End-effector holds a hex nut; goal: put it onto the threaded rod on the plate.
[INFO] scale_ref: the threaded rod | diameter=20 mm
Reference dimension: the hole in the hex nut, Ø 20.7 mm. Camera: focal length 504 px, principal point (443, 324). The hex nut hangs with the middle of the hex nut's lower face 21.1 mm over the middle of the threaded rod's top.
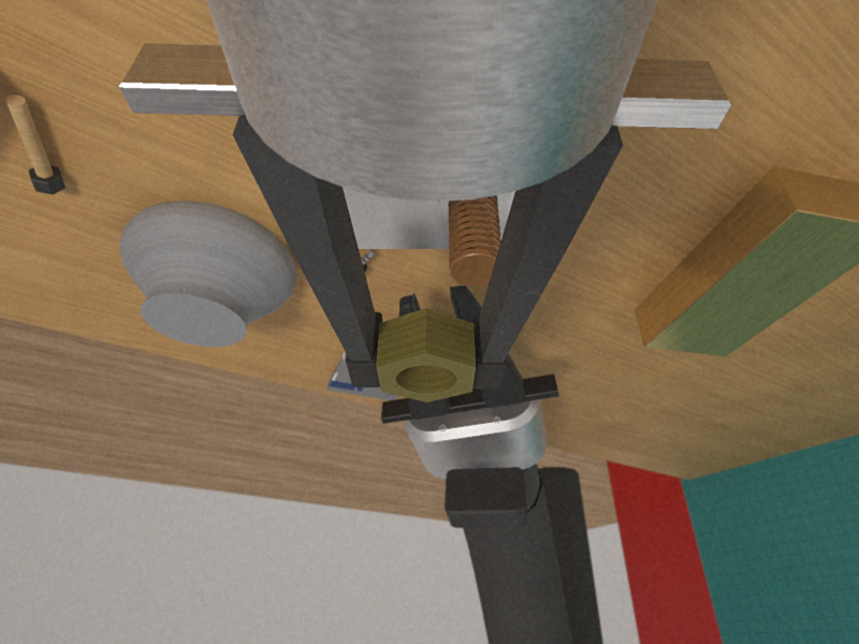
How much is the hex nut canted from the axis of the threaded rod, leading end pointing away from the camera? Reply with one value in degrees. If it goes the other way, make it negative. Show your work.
If it were straight, the hex nut would be seen about 59° from end-on
It's seen about 59° from end-on
Its tail end leans 59 - 59 = 0°
So: 0

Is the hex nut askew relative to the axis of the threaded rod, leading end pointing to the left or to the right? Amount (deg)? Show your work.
Leading end at (427, 336)
10 mm back along its center line: (426, 361)
If it were straight, that would be at (426, 361)
The difference has a component of 0.0 px to the right
At about 2.9 px/mm, that's 0.0 / 2.9 = 0.0 mm
Its tail end leans asin(0.0 / 10) = 0° that way
So: 0°

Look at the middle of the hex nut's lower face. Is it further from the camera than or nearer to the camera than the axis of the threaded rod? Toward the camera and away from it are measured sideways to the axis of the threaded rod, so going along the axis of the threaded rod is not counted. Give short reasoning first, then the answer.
Leading end at (427, 336), threaded rod at (476, 271)
Gap along the axis ≈ 21.1 mm
Pushed straight on, it lands at (427, 289)
Its miss has a component of 16.6 px further from the camera
Scale that way ≈ 1.66 px/mm
Offset = 16.6 / 1.66 = 10.0 mm
So: Further

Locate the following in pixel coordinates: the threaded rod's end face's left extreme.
(451, 272)

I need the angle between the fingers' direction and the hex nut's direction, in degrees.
90°

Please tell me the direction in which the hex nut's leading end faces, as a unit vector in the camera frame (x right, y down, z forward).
[0.00, -0.84, 0.54]
